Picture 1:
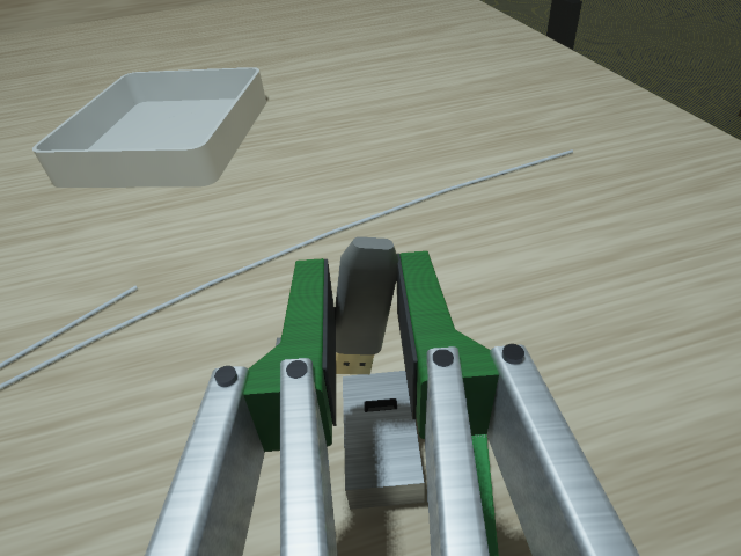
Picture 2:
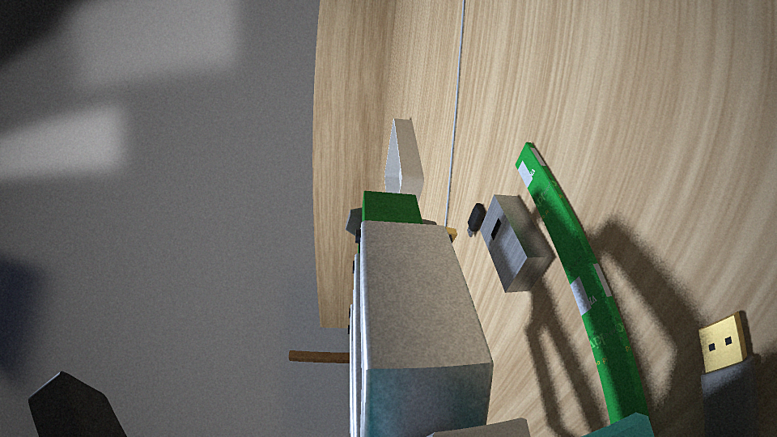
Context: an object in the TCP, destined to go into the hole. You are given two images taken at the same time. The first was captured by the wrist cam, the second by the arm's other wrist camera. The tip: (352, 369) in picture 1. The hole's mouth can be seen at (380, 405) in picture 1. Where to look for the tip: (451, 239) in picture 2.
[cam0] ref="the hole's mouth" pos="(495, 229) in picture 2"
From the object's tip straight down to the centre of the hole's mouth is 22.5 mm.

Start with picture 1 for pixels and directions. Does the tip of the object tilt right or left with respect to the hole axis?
Left
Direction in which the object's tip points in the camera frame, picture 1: [-0.13, 0.75, 0.65]
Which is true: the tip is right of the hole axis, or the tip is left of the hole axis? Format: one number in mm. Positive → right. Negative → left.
-8.2
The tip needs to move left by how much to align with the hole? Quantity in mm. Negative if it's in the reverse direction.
-8.2
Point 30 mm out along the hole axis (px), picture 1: (375, 353)
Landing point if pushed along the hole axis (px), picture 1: (358, 406)
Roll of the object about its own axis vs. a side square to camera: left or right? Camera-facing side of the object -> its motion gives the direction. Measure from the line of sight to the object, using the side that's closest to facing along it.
Right
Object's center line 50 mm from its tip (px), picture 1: (371, 254)
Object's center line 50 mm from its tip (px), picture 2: (356, 221)
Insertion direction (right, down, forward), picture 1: [0.08, 0.74, 0.67]
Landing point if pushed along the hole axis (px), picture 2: (490, 240)
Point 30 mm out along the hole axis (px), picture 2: (441, 227)
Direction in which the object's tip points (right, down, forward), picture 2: [0.95, 0.19, 0.25]
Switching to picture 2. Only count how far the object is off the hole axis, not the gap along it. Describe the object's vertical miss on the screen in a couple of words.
Too far down
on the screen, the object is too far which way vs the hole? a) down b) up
a
